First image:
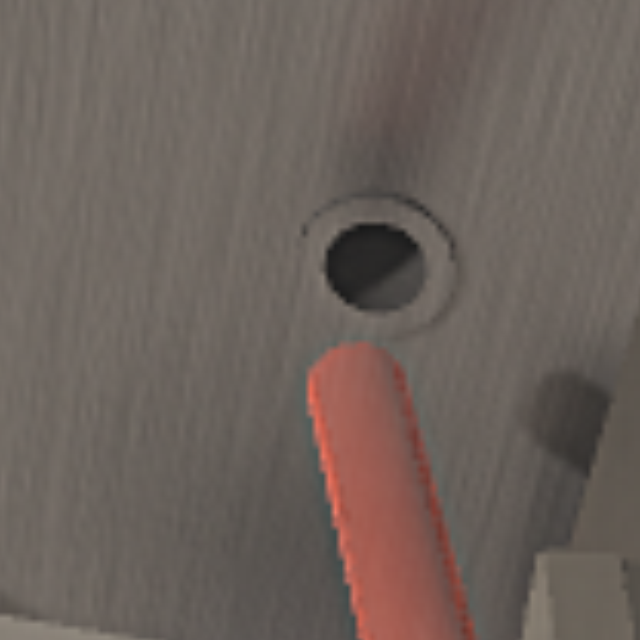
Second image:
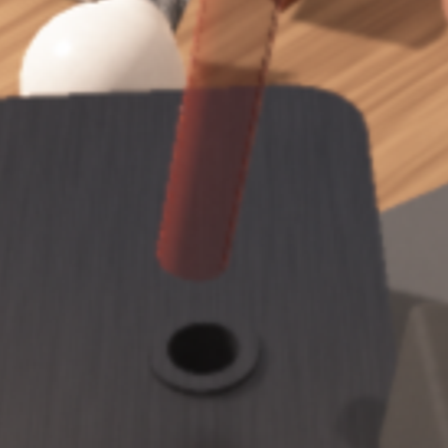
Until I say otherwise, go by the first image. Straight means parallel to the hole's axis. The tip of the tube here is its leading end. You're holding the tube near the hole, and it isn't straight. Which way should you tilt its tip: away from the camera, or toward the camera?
toward
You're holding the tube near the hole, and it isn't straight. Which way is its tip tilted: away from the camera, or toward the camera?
away
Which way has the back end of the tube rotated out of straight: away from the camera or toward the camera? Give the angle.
Toward the camera, 2.0°
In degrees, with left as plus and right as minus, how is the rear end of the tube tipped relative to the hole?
-11.1°
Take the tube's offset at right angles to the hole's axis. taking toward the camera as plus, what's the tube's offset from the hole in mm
-1.1 mm
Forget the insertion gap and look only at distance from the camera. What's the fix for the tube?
Move it toward the camera.
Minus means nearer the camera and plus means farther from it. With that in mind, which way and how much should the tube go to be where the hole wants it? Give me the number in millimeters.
-1.1 mm
